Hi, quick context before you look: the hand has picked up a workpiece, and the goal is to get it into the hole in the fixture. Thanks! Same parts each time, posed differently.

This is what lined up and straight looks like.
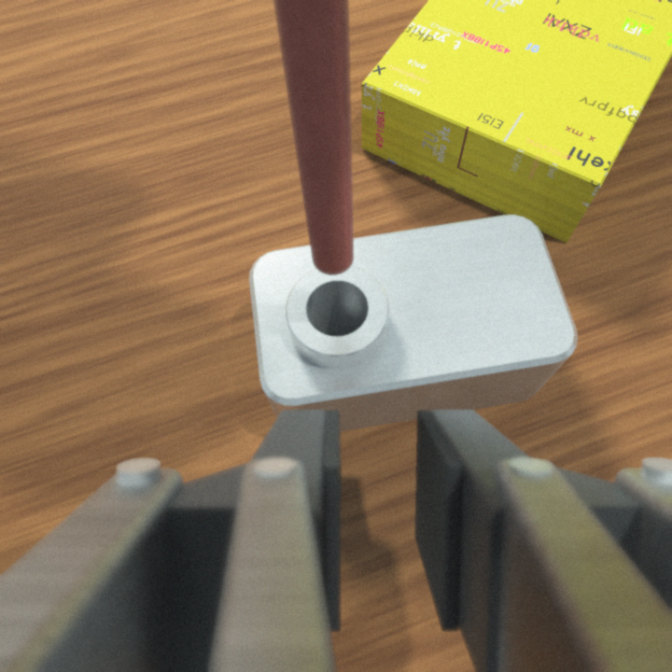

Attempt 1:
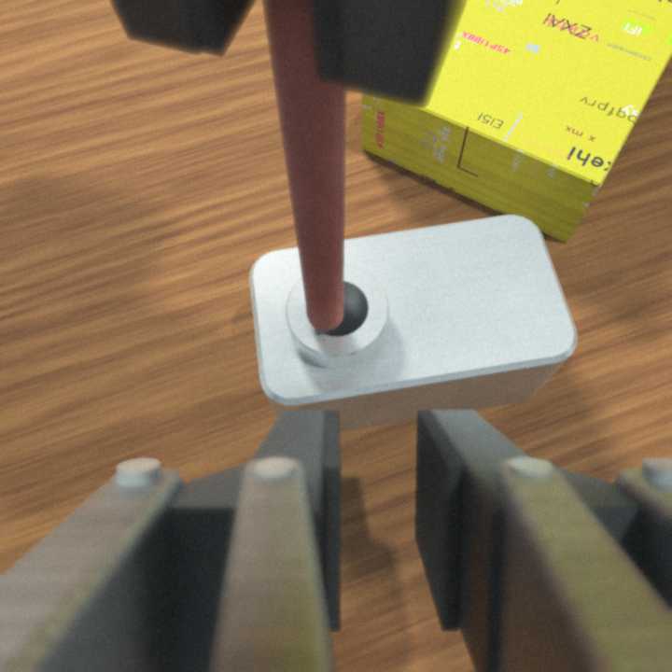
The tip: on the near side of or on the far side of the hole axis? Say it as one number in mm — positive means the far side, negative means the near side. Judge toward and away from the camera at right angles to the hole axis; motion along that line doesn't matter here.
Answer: -2.5
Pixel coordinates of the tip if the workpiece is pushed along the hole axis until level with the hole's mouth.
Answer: (326,318)
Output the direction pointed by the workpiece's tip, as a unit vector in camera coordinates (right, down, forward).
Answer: [0.00, 0.36, 0.93]

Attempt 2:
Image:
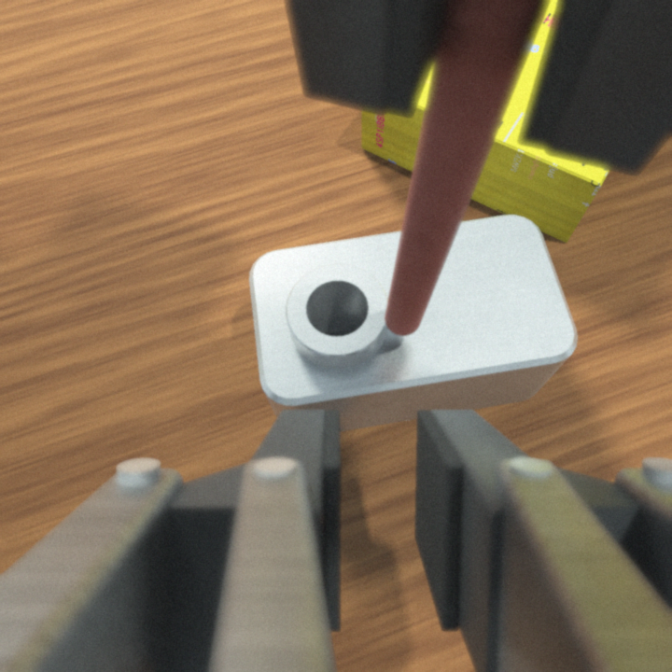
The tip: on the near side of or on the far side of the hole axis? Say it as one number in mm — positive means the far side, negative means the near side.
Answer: -3.3
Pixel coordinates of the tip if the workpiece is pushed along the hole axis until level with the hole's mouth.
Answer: (402,322)
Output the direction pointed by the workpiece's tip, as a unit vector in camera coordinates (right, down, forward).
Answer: [0.01, 0.29, 0.96]

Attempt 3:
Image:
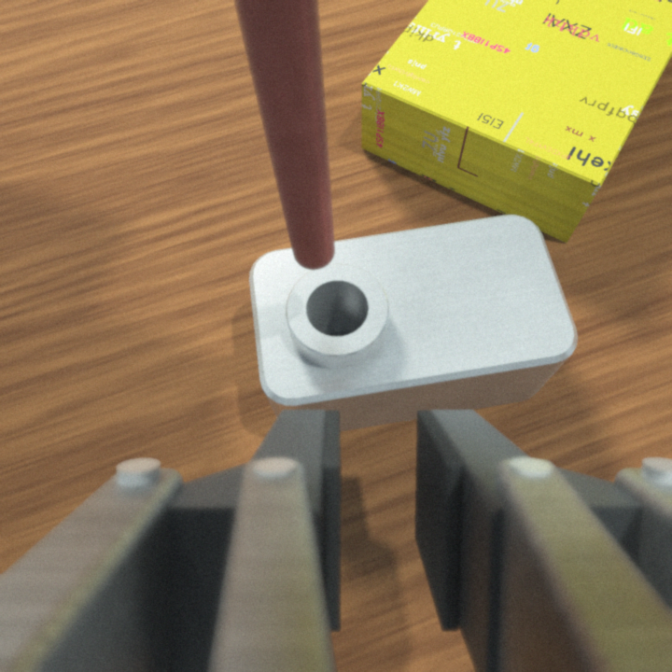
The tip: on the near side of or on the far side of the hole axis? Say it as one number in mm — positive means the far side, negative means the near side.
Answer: 0.7
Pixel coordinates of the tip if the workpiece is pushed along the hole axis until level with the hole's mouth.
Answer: (321,306)
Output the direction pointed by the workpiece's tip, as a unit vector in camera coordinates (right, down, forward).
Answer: [0.02, 0.31, 0.95]
